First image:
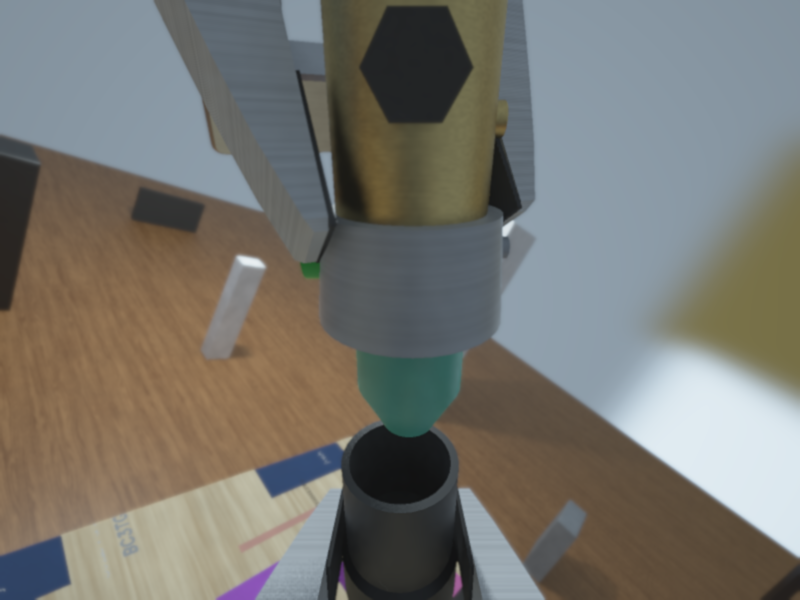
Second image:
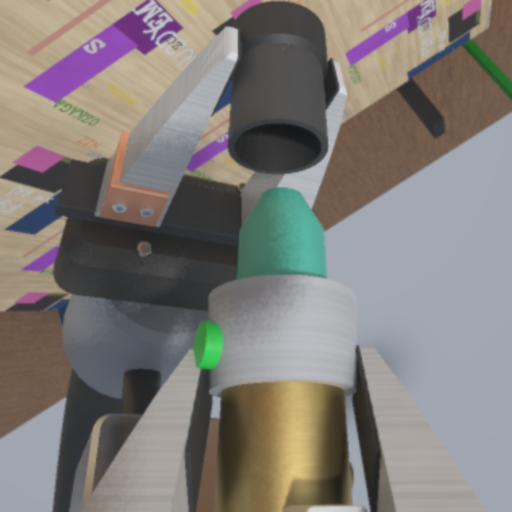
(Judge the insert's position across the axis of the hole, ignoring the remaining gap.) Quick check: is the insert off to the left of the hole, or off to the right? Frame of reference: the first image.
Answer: It's off to the right.
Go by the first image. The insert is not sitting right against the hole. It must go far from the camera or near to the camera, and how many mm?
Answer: Far from the camera, by 1 mm.
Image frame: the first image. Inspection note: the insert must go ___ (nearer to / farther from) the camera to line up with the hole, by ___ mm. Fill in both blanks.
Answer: Farther from, 1 mm
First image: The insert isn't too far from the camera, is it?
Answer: No, it isn't.
